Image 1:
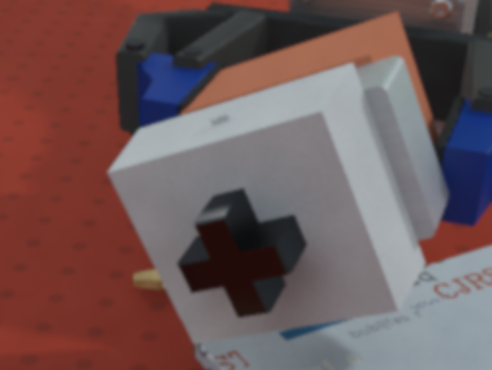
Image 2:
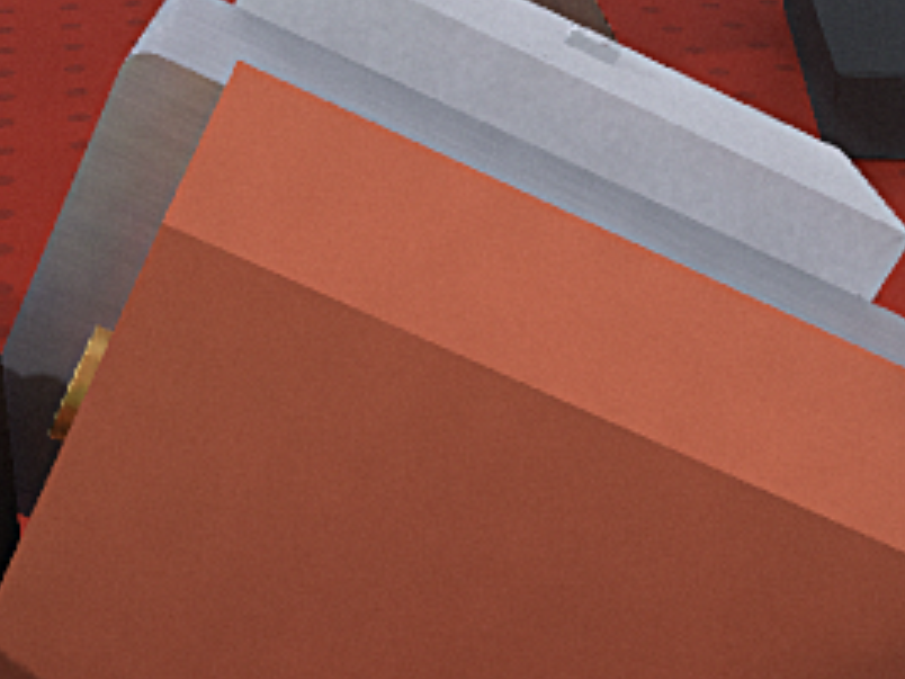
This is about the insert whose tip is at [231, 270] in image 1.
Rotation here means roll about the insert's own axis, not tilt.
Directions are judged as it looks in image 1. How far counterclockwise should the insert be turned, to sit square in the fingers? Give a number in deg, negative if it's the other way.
-25

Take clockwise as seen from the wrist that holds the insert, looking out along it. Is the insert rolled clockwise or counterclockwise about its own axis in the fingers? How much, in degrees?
Clockwise, 25°

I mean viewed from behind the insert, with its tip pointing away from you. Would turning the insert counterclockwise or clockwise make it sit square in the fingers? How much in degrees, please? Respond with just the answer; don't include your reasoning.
Counterclockwise, 25°
